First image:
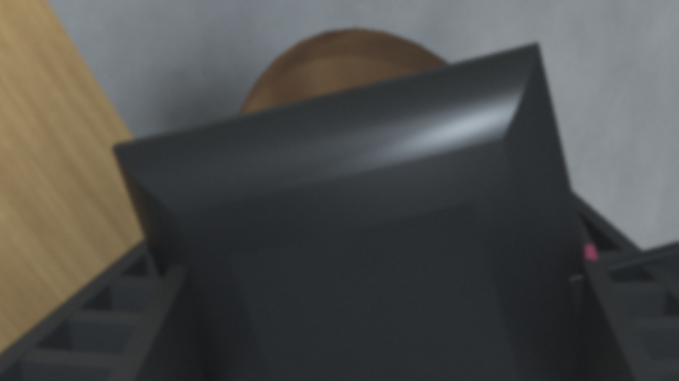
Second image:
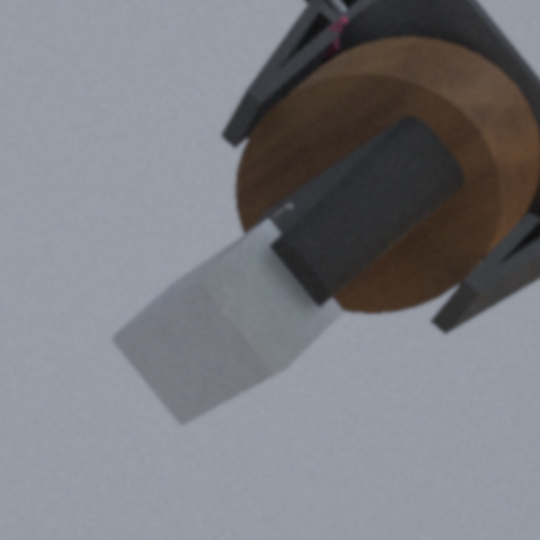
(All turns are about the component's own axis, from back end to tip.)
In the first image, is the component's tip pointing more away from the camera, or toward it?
away
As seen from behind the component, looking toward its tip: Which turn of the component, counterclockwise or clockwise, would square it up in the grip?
clockwise
